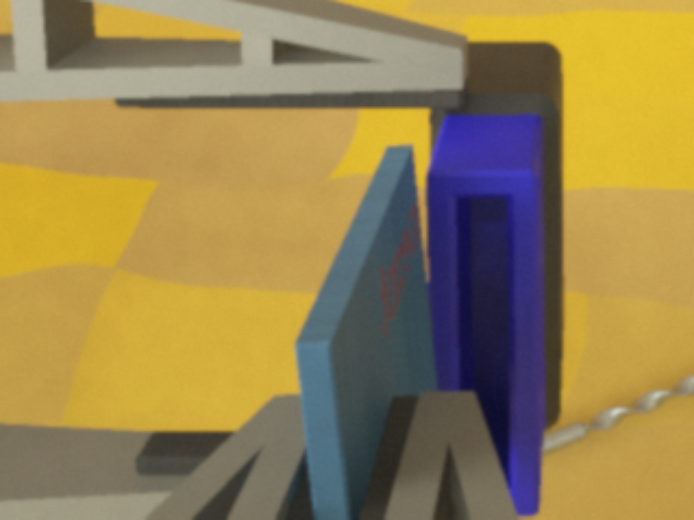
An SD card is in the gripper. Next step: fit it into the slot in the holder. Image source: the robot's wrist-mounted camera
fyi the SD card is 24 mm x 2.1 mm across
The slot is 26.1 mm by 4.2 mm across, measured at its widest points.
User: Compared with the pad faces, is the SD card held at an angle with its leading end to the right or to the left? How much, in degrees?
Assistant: right, 1°
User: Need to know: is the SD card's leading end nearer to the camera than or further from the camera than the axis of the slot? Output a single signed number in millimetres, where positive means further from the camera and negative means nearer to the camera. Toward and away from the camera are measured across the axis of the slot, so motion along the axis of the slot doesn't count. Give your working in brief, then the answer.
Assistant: Leading end at (414, 283), slot at (483, 349)
Gap along the axis ≈ 0.2 mm
Pushed straight in, it lands at (415, 282)
Its miss has a component of 52.7 px nearer to the camera
Scale that way ≈ 11.37 px/mm
Offset = 52.7 / 11.37 = 4.6 mm
So: -4.6
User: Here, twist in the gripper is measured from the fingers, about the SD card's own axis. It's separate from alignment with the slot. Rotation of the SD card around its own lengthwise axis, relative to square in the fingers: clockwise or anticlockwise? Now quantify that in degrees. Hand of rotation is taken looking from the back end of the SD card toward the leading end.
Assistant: anticlockwise, 4°
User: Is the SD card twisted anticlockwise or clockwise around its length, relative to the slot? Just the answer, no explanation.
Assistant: anticlockwise
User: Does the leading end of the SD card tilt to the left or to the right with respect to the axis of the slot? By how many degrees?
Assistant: right, 1°
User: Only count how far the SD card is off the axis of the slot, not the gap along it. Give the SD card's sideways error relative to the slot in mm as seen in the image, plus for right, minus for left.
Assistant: -6.7 mm
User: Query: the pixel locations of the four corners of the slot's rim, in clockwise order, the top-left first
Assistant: (455, 200), (506, 199), (510, 493), (460, 494)
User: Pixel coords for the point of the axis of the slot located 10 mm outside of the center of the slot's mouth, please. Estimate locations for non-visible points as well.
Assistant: (472, 417)
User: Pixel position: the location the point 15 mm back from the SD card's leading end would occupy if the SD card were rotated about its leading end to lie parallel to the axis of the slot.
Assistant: (387, 380)
